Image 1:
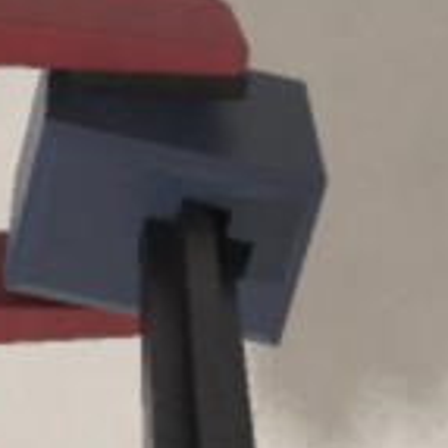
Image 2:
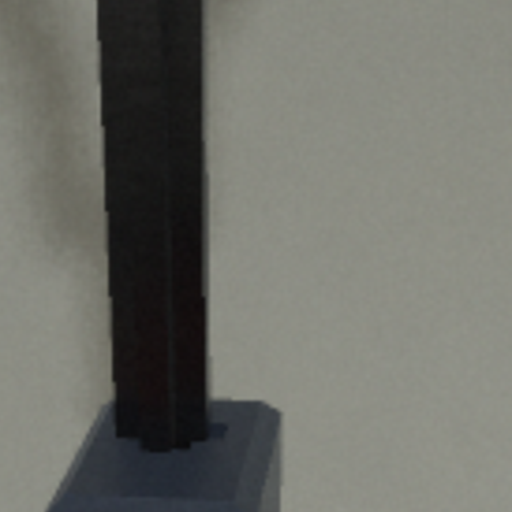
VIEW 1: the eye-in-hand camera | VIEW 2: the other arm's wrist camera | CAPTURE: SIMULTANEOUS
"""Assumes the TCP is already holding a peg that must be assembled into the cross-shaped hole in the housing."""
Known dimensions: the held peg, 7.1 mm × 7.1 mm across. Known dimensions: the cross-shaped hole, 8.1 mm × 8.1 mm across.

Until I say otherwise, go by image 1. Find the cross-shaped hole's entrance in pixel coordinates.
[200, 251]
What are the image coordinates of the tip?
[184, 240]
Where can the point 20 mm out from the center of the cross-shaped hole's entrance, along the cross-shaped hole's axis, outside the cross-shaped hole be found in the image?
[209, 366]
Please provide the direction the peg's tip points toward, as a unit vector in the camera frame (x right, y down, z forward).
[-0.02, -0.37, 0.93]
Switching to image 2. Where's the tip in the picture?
[163, 434]
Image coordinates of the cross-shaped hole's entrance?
[175, 429]
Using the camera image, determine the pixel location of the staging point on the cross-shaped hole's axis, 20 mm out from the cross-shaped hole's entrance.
[169, 171]
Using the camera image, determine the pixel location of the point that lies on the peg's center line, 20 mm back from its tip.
[156, 173]
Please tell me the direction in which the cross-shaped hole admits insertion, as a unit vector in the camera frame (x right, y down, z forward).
[0.01, 0.87, 0.49]
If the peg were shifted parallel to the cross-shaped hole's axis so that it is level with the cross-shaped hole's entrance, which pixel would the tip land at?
[163, 436]
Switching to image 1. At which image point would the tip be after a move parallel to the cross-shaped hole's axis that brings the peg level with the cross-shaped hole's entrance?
[184, 239]
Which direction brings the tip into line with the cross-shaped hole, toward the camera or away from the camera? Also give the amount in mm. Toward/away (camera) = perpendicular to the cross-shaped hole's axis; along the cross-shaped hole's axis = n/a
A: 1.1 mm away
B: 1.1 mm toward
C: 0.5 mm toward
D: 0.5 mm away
A
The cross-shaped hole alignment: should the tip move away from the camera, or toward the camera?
away
